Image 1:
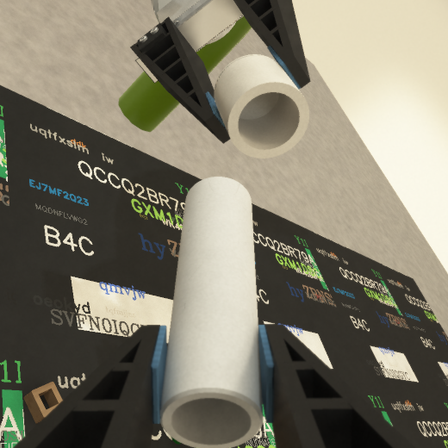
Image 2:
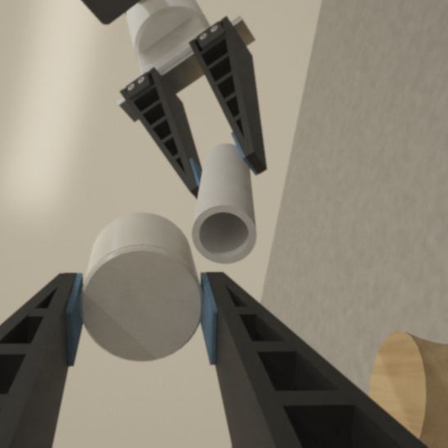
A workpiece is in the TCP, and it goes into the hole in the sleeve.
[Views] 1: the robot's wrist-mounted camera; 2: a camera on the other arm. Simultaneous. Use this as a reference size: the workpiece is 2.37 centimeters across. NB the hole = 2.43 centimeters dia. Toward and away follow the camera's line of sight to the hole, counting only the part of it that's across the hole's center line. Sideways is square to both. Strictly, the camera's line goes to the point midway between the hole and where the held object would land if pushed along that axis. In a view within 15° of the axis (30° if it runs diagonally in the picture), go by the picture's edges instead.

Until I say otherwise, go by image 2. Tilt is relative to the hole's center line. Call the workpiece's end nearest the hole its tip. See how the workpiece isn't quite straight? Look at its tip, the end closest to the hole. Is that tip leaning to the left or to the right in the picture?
Left

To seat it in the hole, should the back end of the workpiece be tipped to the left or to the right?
left

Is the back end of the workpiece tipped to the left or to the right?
right

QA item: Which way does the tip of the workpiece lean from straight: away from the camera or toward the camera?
The tip leans 4° away from the camera.

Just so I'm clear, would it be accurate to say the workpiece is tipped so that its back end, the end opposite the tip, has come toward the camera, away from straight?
Yes

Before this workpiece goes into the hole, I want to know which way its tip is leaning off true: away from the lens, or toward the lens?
Away from the lens

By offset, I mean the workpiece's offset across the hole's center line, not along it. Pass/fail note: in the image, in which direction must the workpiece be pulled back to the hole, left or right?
Left

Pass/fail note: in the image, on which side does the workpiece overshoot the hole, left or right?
Right

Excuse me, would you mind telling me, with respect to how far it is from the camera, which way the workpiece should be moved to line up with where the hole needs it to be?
Nearer the camera

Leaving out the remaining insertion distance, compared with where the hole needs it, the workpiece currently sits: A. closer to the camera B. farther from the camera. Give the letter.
B

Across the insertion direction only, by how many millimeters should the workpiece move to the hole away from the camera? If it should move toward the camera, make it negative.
-7.6 mm
